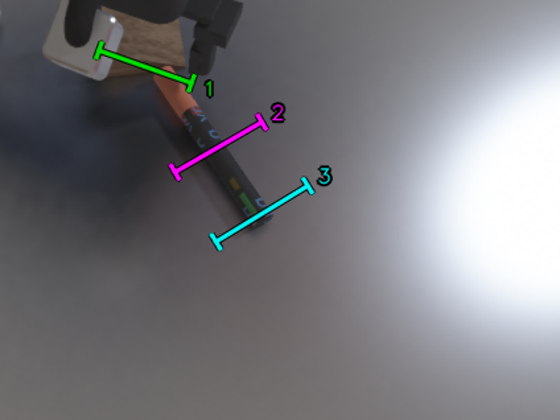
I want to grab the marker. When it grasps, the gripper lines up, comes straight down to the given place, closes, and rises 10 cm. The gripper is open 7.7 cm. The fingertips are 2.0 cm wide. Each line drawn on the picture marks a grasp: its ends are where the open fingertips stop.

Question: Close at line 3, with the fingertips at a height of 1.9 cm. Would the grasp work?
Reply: No.
